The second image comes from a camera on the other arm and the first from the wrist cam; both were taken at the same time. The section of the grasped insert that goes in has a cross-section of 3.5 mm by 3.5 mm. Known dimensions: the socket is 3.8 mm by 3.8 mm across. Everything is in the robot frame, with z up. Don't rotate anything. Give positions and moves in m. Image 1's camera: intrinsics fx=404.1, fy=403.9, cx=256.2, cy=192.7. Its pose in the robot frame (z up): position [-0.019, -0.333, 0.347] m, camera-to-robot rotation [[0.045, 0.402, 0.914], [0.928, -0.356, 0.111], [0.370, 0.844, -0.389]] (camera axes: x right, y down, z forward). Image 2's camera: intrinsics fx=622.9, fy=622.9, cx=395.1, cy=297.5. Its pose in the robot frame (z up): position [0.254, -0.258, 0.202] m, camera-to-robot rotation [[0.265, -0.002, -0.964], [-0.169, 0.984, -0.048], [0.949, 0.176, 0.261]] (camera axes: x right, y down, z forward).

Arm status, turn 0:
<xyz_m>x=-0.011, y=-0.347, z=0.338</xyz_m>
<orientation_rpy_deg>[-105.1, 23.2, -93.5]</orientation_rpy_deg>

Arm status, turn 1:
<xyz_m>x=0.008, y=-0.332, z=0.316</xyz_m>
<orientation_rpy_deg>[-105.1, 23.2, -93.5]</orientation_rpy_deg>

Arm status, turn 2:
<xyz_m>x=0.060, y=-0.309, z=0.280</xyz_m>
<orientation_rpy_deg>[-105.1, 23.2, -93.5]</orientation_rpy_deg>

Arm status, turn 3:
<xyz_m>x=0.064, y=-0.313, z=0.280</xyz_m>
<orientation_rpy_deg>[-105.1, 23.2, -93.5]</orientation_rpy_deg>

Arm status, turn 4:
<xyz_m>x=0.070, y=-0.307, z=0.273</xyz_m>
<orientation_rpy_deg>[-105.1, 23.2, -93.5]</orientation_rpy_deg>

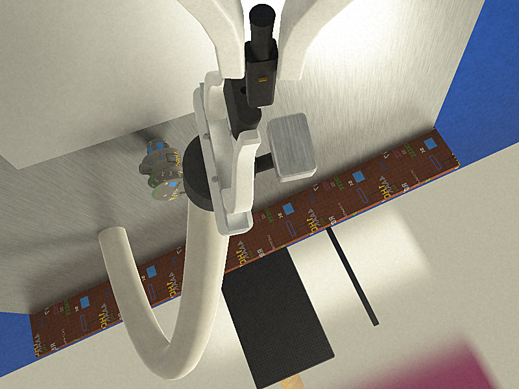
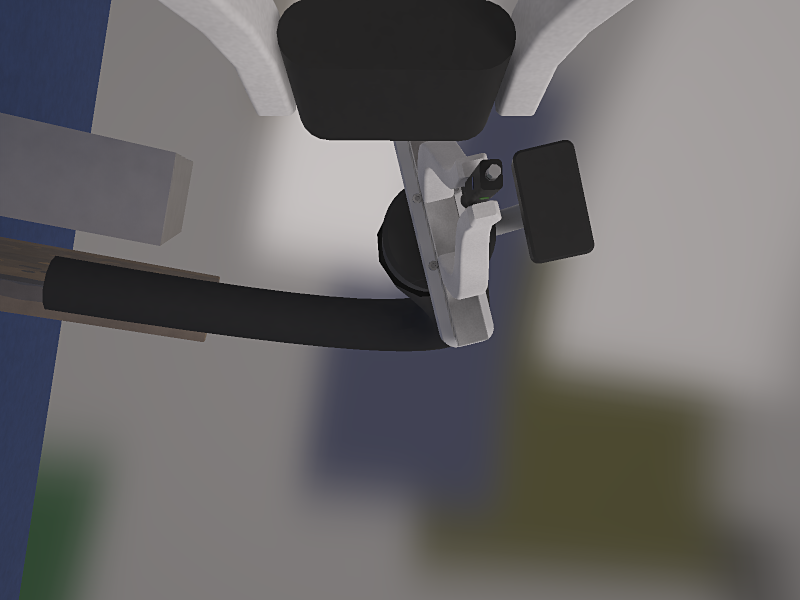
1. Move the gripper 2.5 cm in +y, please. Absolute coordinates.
x=0.070, y=-0.282, z=0.273
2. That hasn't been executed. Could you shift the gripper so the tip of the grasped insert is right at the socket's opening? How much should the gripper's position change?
x=0.041, y=0.006, z=-0.039
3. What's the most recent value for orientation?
[-105.1, 23.2, -93.5]
